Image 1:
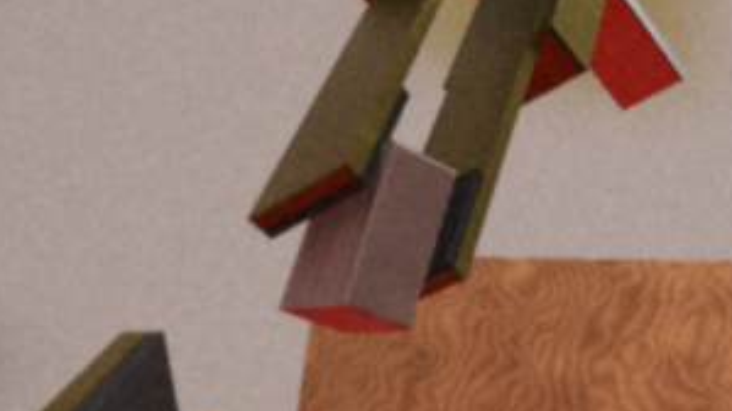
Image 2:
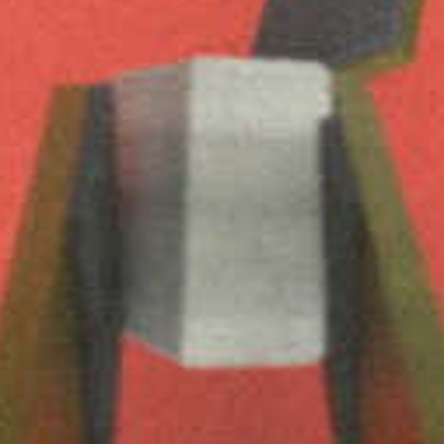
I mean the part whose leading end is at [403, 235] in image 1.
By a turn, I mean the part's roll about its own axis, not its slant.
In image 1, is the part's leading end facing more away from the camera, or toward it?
toward
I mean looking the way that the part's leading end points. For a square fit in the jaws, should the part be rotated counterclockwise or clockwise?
counterclockwise
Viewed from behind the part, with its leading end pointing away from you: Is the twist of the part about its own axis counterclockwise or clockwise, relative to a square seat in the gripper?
clockwise
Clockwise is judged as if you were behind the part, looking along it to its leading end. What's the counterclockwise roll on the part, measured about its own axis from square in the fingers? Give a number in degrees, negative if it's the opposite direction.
-18.1
